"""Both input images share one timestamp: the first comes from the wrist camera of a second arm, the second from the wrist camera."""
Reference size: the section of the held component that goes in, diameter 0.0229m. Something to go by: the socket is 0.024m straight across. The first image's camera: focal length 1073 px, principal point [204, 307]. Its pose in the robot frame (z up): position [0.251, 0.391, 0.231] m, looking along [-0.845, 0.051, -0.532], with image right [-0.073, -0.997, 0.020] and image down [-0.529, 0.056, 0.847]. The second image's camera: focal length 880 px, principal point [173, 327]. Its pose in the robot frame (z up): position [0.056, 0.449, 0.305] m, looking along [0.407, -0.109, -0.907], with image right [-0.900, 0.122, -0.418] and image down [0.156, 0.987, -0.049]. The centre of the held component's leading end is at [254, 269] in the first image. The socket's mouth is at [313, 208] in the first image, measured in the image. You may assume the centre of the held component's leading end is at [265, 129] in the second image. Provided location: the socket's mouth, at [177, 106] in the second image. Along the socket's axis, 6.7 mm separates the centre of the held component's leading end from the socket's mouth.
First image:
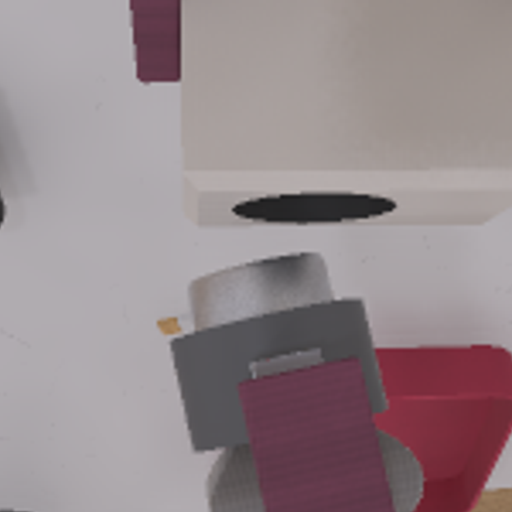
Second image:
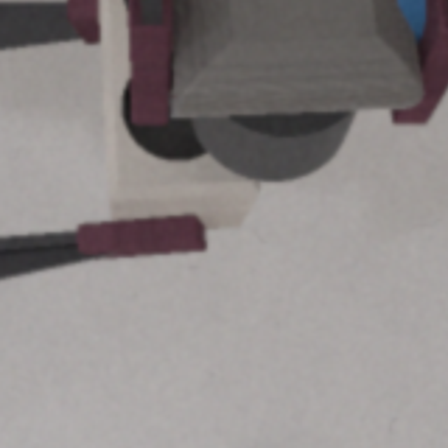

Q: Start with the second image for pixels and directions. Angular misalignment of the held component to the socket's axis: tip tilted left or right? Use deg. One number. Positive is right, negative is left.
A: 4

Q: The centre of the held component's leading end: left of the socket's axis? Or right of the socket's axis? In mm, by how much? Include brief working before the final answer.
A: Tip at [265, 129], socket at [177, 106]
Gap along the axis ≈ 6.7 mm
Pushed straight in, it lands at [260, 139]
Its miss has a component of 89.0 px right
Scale that way ≈ 4.67 px/mm
Offset = 89.0 / 4.67 = 19.1 mm
Answer: right, 19.1 mm

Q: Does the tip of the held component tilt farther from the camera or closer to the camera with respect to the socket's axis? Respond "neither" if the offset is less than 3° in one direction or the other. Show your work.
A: Tip at [265, 129]
30 mm back along its center line: [286, 44]
If it were straight, that would be at [289, 78]
The difference has a component of 32.5 px farther from the camera
At about 5.59 px/mm, that's 32.5 / 5.59 = 5.8 mm
Its tail end leans asin(5.8 / 30) = 11° that way, so its tip points closer to the camera
Answer: closer

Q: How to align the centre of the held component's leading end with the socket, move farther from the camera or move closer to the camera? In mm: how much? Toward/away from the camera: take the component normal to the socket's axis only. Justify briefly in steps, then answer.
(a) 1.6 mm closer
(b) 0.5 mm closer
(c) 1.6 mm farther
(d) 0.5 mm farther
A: The second image: tip at [265, 129], socket at [177, 106]
The first image: tip at [254, 269], socket at [313, 208]
Let g be the gap along the axis, d the offset away from the second image's camera, and s the offset to the right in the second image
s ≈ 19.1 mm
In the second image it looks -2.2 mm out along the axis: 0.32 g + 0.94 d - 0.15 s = -2.2
In the first image it looks 9.6 mm out along the axis: 0.98 g + 0.08 d + 0.16 s = 9.6
Solving: g = 6.8 mm, d = -1.6 mm
Answer: c
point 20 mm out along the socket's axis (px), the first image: [316, 345]
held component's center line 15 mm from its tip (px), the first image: [274, 360]
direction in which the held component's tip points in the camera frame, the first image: [-0.22, -0.97, 0.09]
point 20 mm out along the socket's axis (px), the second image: [181, 72]
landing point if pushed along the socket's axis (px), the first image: [253, 228]
